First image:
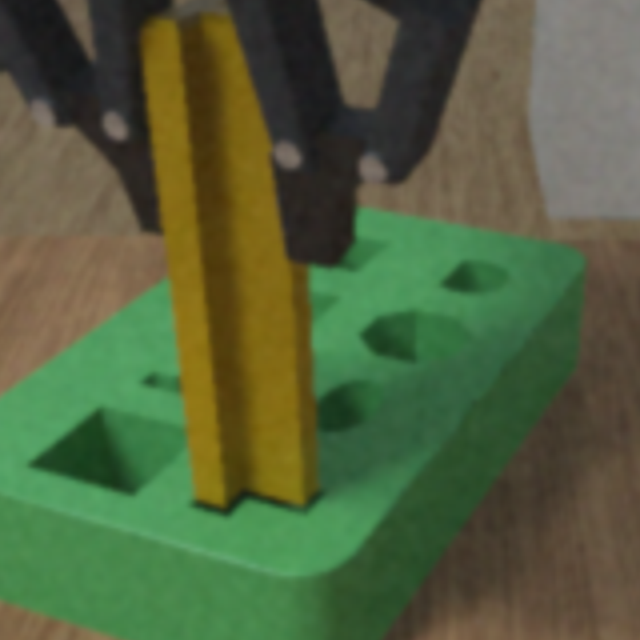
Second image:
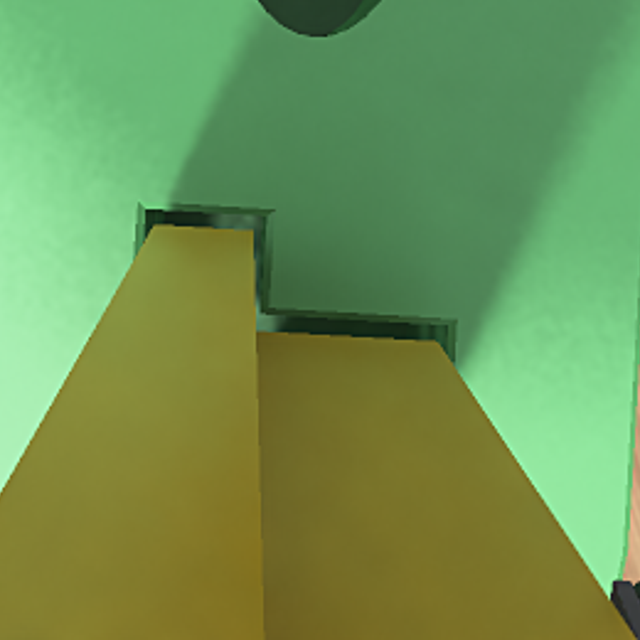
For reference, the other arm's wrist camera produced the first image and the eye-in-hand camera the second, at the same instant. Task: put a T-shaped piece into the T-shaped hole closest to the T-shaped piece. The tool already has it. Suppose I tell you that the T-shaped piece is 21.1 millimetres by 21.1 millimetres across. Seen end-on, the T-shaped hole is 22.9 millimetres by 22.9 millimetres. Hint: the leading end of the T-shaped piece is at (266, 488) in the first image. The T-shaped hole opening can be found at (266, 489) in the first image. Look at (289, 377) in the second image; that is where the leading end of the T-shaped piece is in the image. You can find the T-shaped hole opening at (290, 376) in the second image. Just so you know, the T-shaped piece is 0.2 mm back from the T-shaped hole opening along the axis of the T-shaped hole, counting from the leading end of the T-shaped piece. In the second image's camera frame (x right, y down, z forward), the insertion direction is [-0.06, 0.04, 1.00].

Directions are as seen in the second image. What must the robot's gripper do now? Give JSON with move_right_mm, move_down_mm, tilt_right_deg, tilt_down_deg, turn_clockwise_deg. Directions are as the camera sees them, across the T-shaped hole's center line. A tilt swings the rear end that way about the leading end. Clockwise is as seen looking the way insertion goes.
{"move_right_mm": 0.1, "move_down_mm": 0.0, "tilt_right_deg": 0, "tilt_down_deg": 0, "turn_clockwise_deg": 0}
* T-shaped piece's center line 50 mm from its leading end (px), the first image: (249, 262)
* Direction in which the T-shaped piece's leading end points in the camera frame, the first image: [-0.01, 0.79, 0.61]
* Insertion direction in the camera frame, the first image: [0.00, 0.79, 0.61]
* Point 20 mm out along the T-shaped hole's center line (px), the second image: (297, 444)
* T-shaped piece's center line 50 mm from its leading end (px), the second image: (320, 619)
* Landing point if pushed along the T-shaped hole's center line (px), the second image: (289, 376)
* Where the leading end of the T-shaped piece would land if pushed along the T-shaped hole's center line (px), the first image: (266, 489)
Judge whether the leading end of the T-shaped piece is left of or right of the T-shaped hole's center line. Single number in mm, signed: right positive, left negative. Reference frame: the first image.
-0.1
